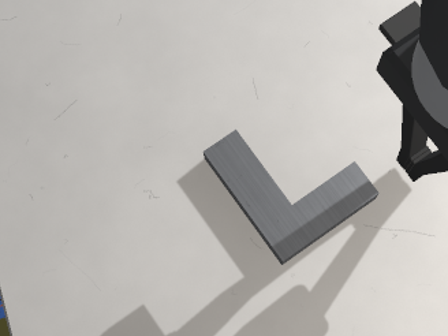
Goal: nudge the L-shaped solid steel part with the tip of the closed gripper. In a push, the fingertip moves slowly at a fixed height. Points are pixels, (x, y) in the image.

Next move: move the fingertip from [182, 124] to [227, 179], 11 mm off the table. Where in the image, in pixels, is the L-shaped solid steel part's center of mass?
[286, 198]

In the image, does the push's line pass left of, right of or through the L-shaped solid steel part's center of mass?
Left of it

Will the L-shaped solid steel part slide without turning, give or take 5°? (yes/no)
no
